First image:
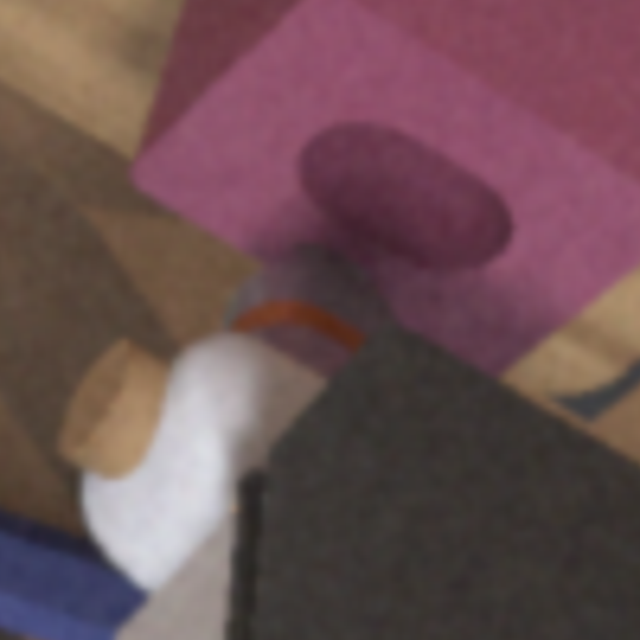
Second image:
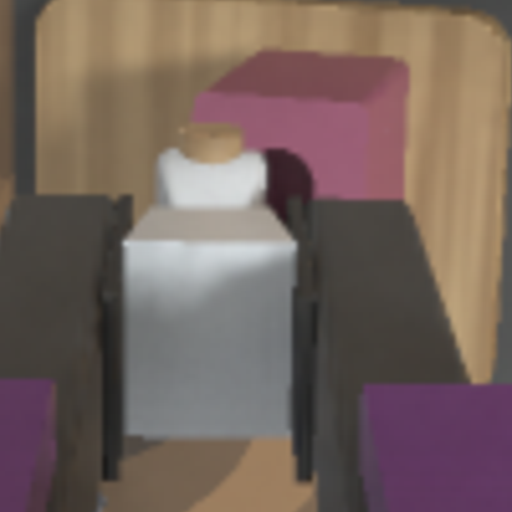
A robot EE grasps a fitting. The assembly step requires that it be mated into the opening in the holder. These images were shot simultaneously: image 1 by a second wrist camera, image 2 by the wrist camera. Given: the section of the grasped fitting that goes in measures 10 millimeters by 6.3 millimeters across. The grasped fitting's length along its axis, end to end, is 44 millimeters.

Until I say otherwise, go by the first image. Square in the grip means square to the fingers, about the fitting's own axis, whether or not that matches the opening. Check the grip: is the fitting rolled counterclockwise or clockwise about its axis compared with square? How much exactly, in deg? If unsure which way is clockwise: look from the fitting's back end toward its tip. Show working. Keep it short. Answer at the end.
Across its tip, its midline runs from x=285, y=251 to x=365, y=299
Square in the fingers, that would run from x=285, y=251 to x=365, y=299
So it's rolled about 0°
=> 0°

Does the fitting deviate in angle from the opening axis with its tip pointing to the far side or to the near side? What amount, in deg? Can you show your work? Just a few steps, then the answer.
If it were straight, the fitting would be seen about 49° from end-on
It's seen about 37° from end-on
Its back end leans 49 - 37 = 12° to the near side, so its tip points to the far side
=> 12° to the far side

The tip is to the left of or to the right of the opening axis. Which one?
Left

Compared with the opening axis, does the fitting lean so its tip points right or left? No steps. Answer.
Left

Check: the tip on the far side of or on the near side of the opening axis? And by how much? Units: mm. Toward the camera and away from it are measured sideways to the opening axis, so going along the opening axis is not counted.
6.3 mm to the far side

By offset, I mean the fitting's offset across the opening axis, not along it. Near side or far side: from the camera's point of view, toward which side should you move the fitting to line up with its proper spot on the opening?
Near side
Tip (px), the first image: x=325, y=275
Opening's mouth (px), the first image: x=405, y=198
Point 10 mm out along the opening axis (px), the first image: x=367, y=352
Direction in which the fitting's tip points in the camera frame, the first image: [0.00, -0.67, 0.74]
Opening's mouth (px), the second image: x=277, y=202
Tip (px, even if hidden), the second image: x=210, y=198
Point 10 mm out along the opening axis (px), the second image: x=255, y=226
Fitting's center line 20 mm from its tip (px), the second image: x=209, y=255
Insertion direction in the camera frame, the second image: [0.15, -0.26, 0.95]
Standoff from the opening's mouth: 0.5 mm
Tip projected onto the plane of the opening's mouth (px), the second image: x=211, y=197
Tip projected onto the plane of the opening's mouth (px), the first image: x=327, y=267
